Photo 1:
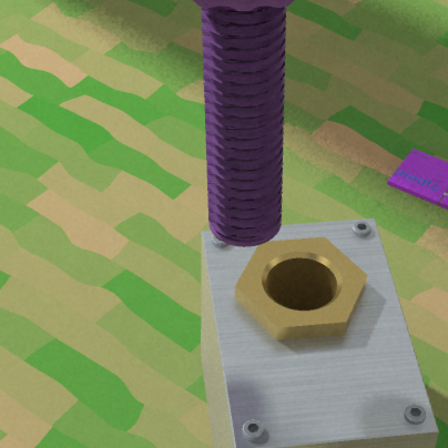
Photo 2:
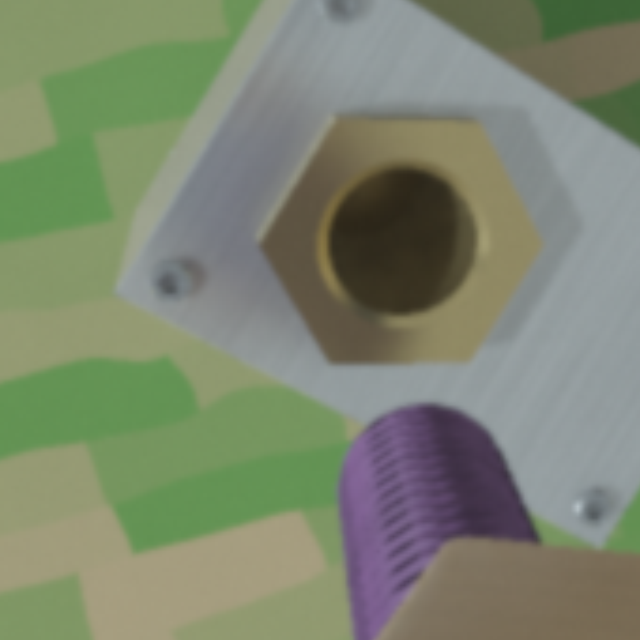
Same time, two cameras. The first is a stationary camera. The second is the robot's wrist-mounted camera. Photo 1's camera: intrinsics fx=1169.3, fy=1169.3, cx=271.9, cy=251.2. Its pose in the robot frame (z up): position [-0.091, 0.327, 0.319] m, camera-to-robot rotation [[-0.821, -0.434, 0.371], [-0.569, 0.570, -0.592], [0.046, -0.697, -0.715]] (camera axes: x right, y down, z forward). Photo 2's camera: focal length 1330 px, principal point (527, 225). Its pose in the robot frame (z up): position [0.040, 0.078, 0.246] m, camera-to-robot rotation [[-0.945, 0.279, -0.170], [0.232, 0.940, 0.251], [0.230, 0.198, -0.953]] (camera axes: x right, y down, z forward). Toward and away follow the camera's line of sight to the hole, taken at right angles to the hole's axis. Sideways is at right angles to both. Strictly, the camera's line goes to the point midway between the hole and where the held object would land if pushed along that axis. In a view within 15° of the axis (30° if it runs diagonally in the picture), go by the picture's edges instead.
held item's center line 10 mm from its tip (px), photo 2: (431, 515)
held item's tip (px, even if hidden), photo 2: (422, 479)
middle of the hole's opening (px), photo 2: (404, 244)

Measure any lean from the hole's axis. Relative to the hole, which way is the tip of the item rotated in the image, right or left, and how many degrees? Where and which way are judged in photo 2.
Right, 3 degrees

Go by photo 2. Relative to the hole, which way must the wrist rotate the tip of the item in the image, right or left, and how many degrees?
Left, 3 degrees
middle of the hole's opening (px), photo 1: (302, 280)

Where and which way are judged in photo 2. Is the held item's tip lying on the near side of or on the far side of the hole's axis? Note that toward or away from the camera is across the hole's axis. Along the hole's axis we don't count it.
far side

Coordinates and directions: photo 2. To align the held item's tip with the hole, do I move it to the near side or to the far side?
near side

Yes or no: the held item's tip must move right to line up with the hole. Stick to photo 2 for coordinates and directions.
yes
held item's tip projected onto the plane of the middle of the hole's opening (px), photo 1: (241, 307)
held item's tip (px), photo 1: (245, 223)
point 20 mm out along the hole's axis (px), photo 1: (306, 232)
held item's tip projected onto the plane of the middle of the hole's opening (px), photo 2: (385, 388)
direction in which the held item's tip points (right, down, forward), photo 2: [-0.18, -0.20, 0.96]
